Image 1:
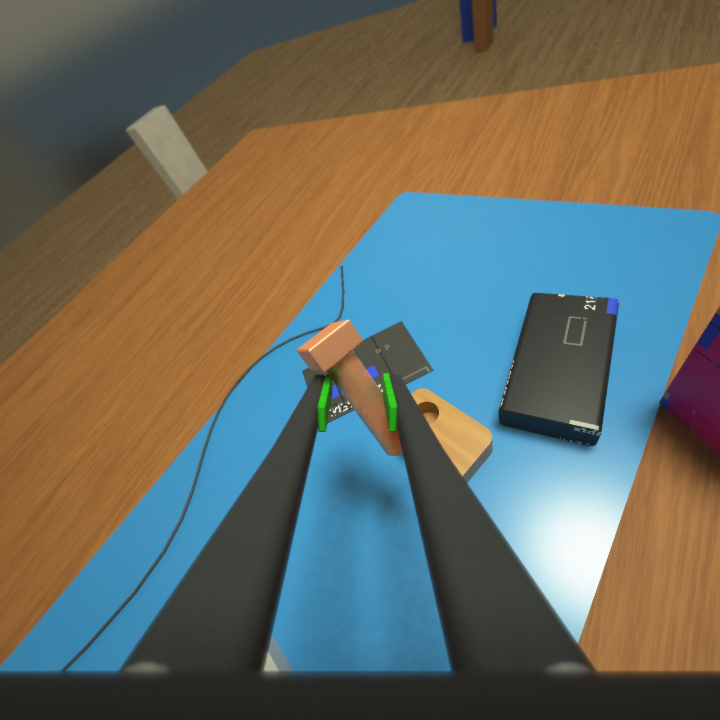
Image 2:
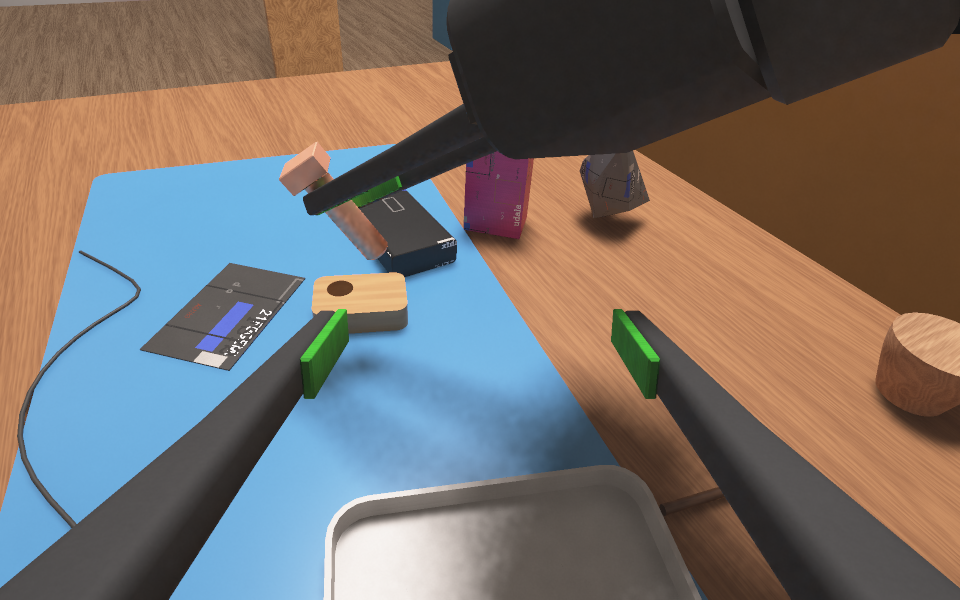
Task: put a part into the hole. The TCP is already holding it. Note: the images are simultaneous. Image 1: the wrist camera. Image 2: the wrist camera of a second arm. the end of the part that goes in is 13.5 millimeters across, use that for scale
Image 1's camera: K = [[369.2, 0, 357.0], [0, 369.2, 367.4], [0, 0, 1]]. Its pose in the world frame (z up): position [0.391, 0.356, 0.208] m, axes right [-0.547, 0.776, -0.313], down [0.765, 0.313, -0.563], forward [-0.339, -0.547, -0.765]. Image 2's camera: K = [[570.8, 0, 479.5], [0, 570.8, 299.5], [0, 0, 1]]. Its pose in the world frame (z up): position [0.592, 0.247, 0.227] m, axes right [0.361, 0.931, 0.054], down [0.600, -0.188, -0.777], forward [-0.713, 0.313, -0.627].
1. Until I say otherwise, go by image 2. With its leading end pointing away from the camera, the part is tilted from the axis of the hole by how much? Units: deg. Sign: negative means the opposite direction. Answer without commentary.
-9

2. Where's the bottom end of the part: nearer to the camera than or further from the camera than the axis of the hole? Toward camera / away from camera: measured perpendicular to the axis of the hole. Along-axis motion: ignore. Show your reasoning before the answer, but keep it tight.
Image 2: leading end at [378, 252], hole at [340, 288]
Image 1: leading end at [400, 447], hole at [425, 413]
Let g be the gap along the axis, d the offset away from image 2's camera, and s the offset to the right in image 2
s ≈ 22.5 mm
In image 2 it looks 15.7 mm out along the axis: 0.8 g + 0.61 d - 0.02 s = 15.7
In image 1 it looks -14.9 mm across the axis (right is positive): 0.82 d + 0.57 s = -14.9
Solving: g = 46.0 mm, d = -33.8 mm
Final answer: nearer

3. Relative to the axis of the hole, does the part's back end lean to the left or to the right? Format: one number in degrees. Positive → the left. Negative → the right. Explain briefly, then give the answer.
Leading end at [378, 252]
50 mm back along its center line: [311, 175]
If it were straight, that would be at [372, 160]
The difference has a component of 62.2 px to the left
At about 2.25 px/mm, that's 62.2 / 2.25 = 27.6 mm
Its back end leans asin(27.6 / 50) = 34° that way, so its leading end points to the right
Final answer: 34
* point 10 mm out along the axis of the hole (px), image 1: [422, 404]
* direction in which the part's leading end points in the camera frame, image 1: [0.55, 0.79, 0.27]
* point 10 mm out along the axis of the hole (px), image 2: [338, 274]
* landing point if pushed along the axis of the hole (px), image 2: [383, 321]
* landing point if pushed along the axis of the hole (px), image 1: [420, 482]

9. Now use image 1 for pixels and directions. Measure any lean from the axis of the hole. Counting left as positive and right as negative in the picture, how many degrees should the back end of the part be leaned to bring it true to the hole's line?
-10°

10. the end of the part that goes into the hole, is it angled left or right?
right
